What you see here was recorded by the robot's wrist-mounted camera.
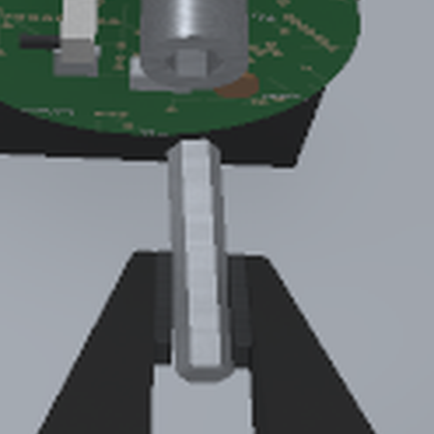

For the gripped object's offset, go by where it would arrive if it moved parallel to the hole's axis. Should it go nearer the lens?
Yes
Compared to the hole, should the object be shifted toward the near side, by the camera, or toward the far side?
Toward the near side, 12.4 mm.
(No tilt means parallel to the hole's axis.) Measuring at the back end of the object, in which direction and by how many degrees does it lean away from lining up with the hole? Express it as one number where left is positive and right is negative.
-3°
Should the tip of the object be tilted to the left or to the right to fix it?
The tip should be tilted to the right.
